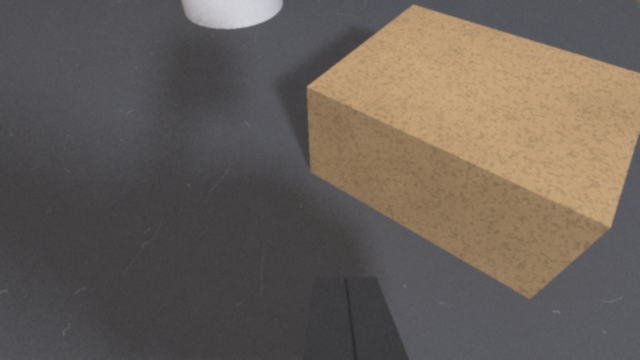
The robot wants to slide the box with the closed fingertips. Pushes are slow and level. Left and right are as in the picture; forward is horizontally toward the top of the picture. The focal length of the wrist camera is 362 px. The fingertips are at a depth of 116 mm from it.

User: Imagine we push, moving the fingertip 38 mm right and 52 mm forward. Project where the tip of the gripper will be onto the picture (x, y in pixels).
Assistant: [431, 174]

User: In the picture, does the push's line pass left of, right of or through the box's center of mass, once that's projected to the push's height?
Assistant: Through it

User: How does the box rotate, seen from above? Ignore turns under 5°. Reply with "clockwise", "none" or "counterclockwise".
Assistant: none

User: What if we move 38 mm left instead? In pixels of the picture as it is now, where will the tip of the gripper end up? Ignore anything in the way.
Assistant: [227, 297]

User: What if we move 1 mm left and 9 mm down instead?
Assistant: [340, 306]
